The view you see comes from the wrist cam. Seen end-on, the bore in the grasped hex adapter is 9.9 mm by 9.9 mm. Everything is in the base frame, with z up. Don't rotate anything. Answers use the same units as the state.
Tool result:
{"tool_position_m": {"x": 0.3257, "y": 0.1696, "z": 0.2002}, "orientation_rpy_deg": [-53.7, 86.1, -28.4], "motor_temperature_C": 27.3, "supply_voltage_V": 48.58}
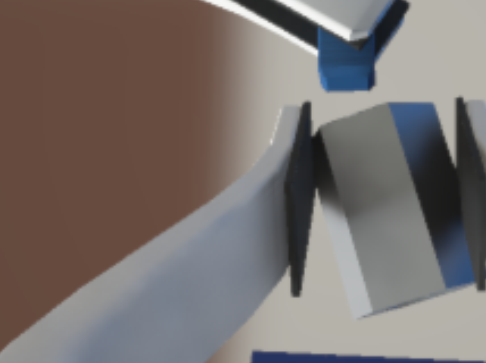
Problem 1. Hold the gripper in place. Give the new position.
{"x": 0.3257, "y": 0.1696, "z": 0.2002}
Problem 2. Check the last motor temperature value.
27.3 C
